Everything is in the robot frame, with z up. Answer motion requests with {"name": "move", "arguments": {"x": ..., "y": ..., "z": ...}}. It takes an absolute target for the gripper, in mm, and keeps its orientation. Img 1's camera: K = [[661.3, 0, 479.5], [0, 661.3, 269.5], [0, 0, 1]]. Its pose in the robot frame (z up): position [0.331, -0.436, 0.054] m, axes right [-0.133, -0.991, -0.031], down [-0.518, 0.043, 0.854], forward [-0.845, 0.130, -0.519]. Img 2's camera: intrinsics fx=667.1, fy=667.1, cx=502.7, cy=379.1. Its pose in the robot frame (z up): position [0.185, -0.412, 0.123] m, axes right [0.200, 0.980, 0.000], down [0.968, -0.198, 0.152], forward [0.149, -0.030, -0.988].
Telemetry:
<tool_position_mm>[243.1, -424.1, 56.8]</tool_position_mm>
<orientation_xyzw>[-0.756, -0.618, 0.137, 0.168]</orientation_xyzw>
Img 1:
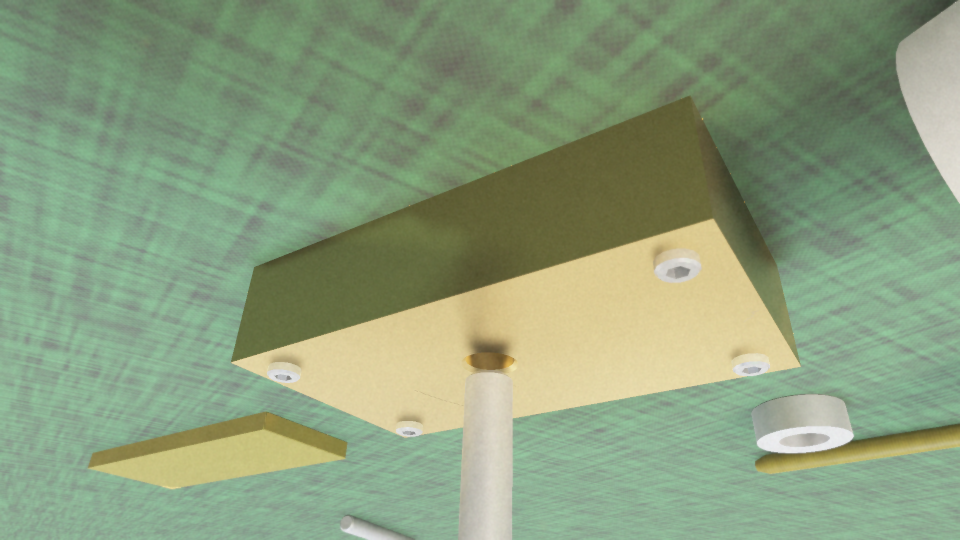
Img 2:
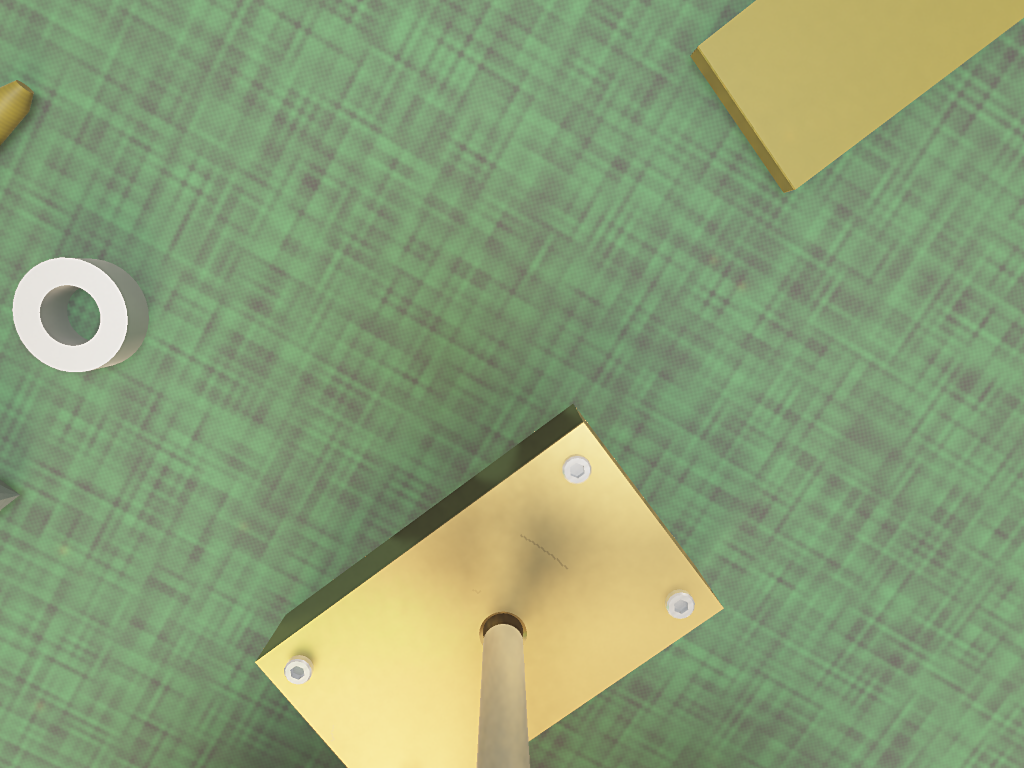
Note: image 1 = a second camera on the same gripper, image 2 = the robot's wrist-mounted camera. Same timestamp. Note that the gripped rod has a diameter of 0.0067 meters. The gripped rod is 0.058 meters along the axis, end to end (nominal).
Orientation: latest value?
[-0.756, -0.618, 0.137, 0.168]
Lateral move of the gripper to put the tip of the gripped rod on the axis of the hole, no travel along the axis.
{"name": "move", "arguments": {"x": 243.0, "y": -424.1, "z": 56.8}}
